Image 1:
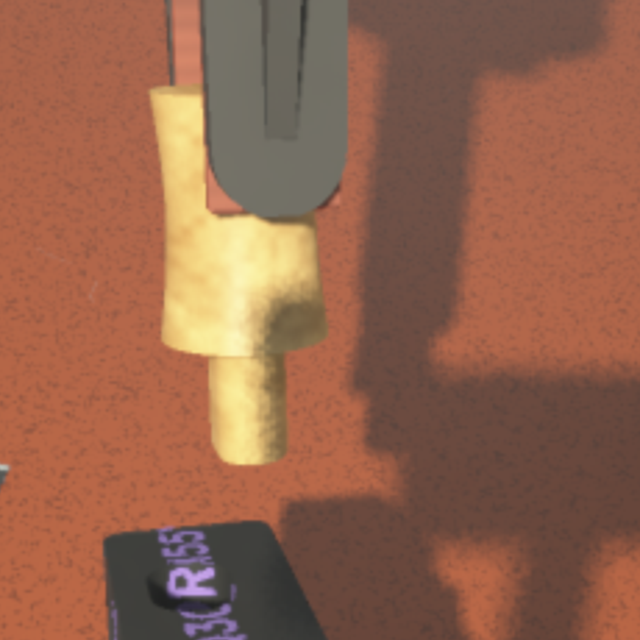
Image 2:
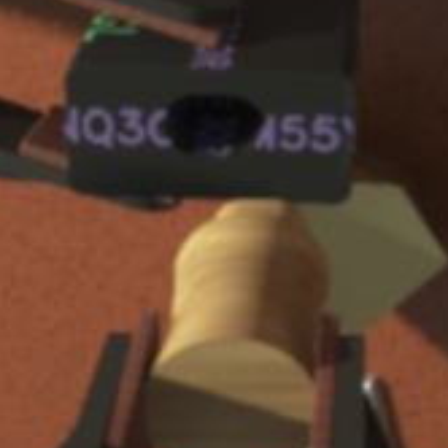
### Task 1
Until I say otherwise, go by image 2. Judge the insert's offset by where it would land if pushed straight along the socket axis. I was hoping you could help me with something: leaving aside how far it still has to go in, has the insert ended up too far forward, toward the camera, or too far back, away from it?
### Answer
back
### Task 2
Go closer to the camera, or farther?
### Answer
Closer.
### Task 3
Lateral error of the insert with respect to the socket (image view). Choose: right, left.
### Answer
Right
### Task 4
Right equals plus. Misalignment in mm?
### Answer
9.2 mm
